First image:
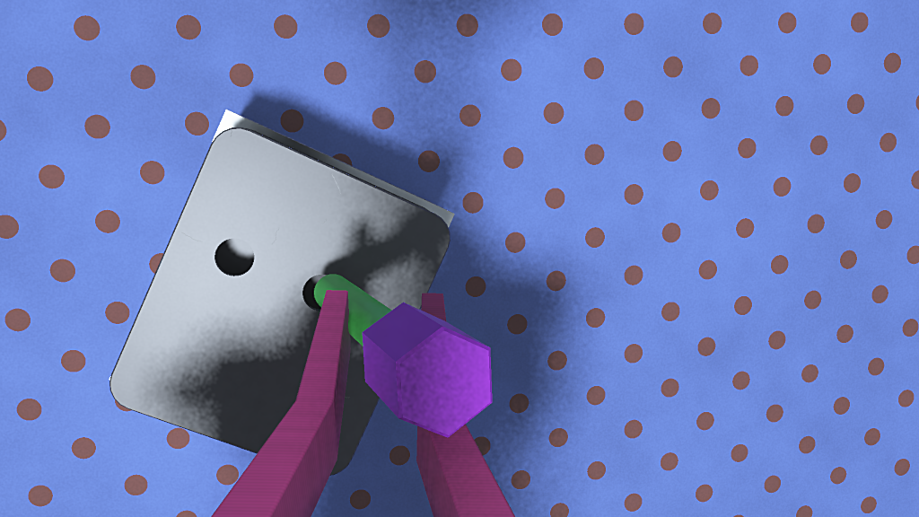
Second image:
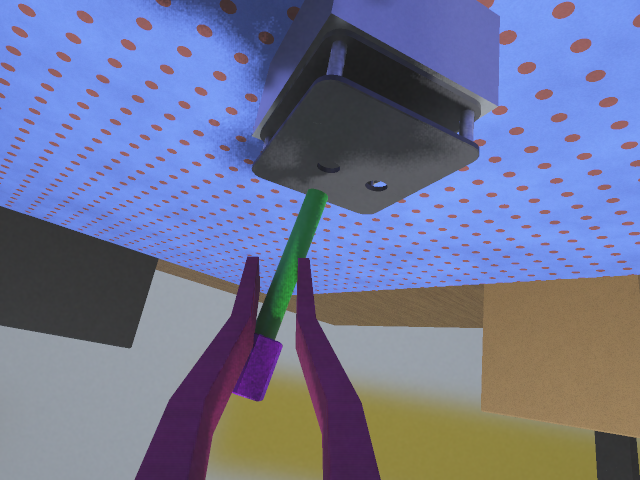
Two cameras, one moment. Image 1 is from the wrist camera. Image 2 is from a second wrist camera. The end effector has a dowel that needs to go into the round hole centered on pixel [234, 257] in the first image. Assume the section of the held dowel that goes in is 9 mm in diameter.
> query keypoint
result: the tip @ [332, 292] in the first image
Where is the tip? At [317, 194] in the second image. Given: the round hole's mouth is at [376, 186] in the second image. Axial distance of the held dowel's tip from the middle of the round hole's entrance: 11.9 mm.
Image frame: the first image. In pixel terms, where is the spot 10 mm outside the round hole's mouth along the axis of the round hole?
[230, 263]
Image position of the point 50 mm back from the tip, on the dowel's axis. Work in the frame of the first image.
[388, 336]
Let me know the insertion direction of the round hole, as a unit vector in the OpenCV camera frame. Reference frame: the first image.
[-0.19, -0.15, 0.97]
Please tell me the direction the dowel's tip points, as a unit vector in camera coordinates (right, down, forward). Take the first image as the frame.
[-0.36, -0.13, 0.92]
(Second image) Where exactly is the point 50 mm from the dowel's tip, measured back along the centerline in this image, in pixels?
[273, 309]
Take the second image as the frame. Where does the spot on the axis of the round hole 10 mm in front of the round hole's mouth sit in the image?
[373, 206]
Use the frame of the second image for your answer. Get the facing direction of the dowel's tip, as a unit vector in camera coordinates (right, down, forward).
[0.33, -0.89, 0.31]
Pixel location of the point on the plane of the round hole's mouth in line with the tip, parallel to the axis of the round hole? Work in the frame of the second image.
[322, 169]
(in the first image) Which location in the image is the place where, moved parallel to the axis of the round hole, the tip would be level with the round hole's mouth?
[330, 283]
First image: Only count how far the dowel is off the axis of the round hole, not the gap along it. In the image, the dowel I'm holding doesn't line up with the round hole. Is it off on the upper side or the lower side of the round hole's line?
lower
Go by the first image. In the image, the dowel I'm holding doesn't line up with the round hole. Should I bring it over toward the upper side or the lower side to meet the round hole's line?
upper
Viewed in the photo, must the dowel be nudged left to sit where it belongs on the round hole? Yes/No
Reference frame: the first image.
Yes
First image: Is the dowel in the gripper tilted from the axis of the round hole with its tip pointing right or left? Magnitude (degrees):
Left, 10°
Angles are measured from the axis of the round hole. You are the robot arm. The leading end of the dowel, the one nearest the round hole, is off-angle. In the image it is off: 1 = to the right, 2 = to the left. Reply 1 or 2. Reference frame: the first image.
2
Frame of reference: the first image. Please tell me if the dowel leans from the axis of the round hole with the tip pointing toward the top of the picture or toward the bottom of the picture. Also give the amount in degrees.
Down, 1°
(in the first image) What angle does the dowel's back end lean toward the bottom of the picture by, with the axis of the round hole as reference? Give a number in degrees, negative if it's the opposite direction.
-1
